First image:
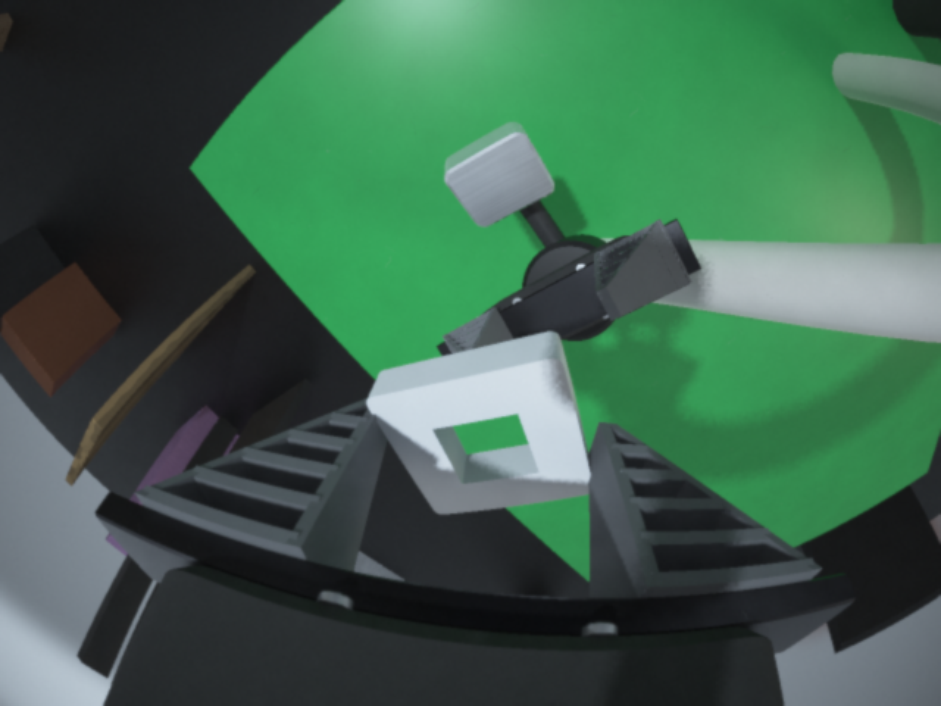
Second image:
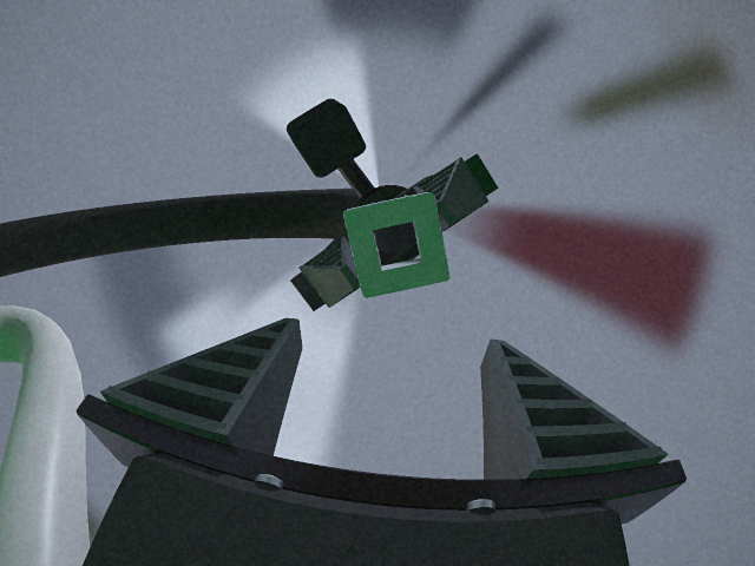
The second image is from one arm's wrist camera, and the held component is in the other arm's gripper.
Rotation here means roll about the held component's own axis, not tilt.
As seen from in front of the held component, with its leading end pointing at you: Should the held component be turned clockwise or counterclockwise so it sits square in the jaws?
Counterclockwise
